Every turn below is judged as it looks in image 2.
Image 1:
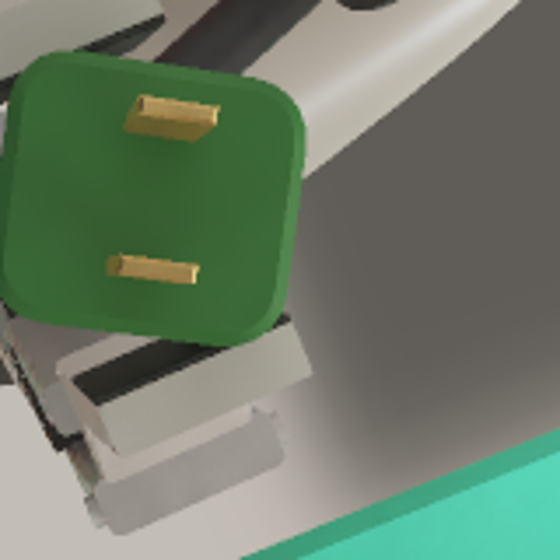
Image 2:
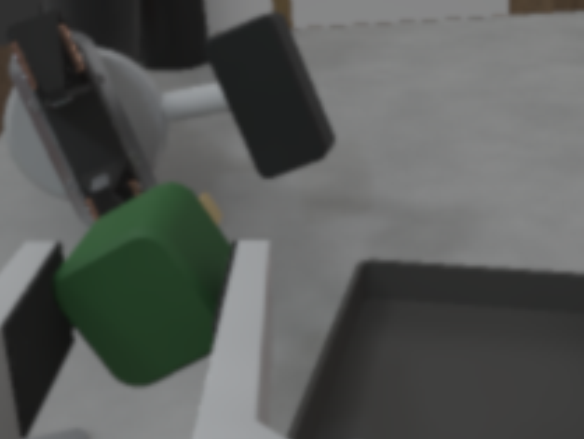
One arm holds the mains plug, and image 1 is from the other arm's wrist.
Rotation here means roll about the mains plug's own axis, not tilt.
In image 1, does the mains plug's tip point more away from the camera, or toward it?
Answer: Toward
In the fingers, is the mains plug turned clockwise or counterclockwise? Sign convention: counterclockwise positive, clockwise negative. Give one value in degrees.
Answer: 31
